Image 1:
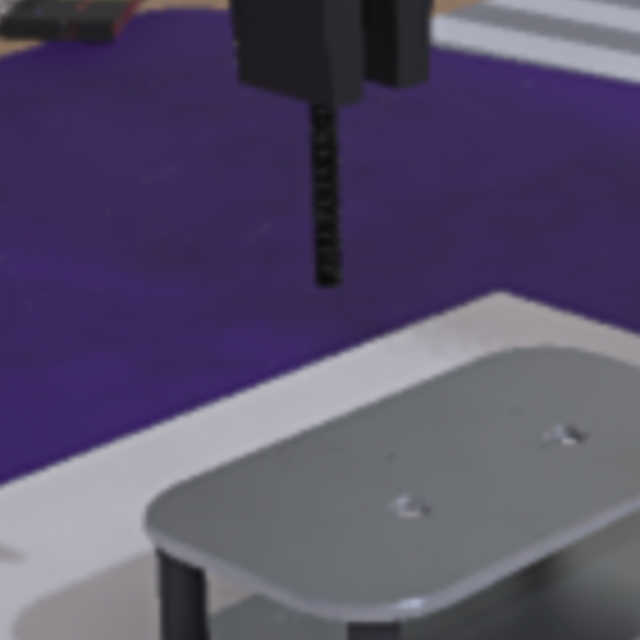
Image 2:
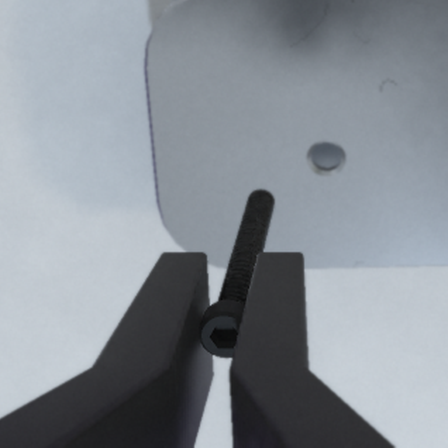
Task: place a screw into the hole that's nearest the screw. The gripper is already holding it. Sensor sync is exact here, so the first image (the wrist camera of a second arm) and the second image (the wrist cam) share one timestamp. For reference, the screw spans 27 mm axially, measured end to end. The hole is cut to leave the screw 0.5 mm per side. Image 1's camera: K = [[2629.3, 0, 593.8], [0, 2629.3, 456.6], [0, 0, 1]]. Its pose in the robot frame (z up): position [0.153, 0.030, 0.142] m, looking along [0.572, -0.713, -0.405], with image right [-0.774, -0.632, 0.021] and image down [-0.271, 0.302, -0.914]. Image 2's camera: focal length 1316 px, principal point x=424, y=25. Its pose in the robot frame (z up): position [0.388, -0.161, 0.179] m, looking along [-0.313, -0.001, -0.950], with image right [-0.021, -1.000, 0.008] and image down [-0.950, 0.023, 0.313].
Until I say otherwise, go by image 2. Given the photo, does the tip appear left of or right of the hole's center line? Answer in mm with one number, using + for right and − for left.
-6.3
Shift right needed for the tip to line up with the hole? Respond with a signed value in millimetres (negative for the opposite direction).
+6.3
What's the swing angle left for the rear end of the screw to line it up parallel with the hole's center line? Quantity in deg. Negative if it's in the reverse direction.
0
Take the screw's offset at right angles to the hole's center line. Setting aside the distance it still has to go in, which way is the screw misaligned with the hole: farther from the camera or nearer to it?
Nearer
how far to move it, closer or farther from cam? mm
farther, 4.7 mm
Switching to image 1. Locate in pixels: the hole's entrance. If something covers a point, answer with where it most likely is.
x=410, y=506
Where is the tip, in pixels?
x=328, y=283
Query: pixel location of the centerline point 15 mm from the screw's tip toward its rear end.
x=324, y=137
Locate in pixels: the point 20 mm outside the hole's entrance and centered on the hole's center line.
x=408, y=324
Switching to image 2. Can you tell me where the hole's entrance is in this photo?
x=326, y=158
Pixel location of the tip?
x=261, y=200
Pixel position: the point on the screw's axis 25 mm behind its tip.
x=228, y=325
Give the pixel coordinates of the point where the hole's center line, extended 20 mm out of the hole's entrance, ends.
x=315, y=232
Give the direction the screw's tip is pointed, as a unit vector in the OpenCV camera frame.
[0.00, -0.31, 0.95]
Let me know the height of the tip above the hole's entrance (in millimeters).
24.2 mm
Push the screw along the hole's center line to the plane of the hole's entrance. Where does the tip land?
x=282, y=114
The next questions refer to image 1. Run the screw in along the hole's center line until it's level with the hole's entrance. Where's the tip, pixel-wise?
x=333, y=505
